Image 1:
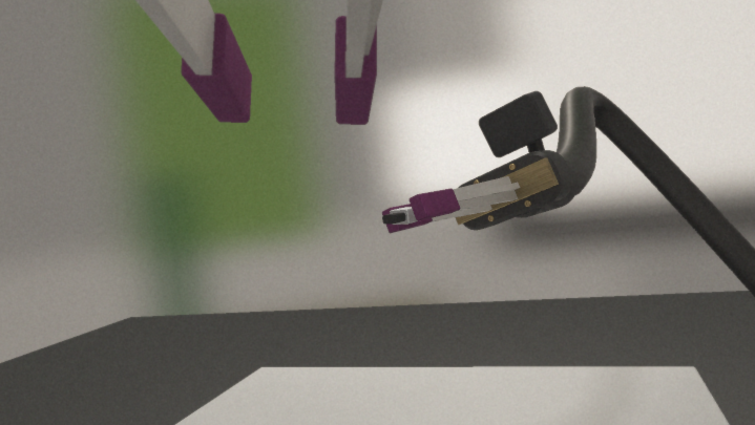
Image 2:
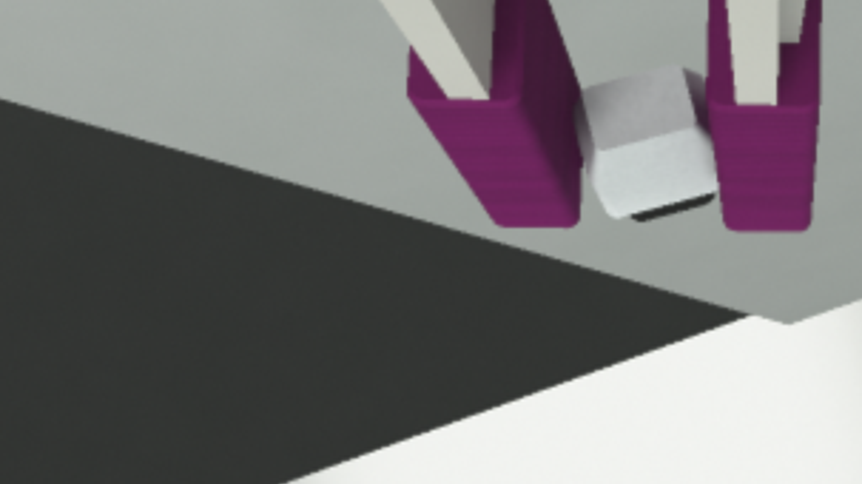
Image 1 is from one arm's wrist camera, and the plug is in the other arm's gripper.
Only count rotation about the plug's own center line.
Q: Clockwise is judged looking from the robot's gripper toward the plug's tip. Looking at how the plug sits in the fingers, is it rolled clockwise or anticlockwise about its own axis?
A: Anticlockwise
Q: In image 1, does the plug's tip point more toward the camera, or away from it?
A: Toward
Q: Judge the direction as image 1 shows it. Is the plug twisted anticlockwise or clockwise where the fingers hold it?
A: Clockwise
